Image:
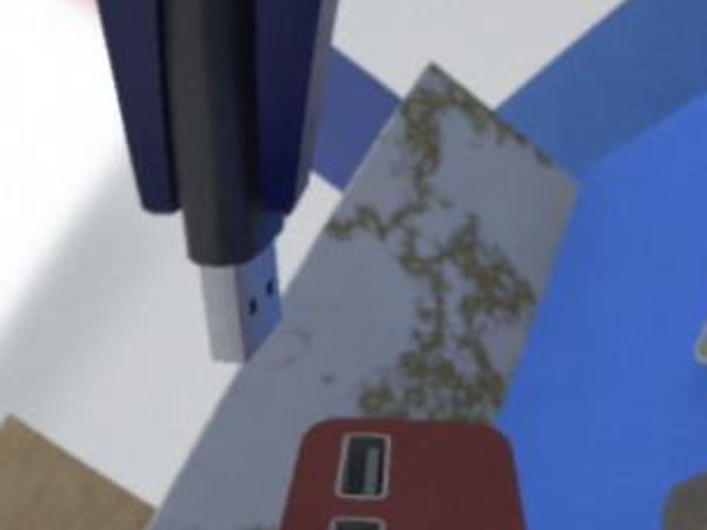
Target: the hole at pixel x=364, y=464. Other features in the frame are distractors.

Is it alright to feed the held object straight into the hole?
Not yet. Swing the held object's back end 2 degrees right, pivoting on its tip. Roll it 10 degrees counterclockwise, as seen from its back end. Shift the held object 13.4 mm right and 5.2 mm closer to the camera. Then slide it straight in.
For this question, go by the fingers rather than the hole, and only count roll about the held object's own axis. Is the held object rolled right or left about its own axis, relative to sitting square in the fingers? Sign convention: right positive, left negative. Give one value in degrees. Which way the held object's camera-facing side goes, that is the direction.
-10
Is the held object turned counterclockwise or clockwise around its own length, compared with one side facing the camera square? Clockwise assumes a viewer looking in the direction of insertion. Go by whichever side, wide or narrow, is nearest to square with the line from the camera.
Clockwise
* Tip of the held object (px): [248, 339]
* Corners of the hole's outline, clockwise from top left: [348, 435], [386, 437], [382, 496], [339, 494]
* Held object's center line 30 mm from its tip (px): [224, 84]
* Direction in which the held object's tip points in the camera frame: [0.01, 0.89, 0.46]
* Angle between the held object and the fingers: 3 degrees
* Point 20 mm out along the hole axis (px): [364, 316]
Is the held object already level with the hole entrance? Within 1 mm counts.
No
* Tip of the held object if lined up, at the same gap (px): [364, 356]
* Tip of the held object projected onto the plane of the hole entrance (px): [257, 445]
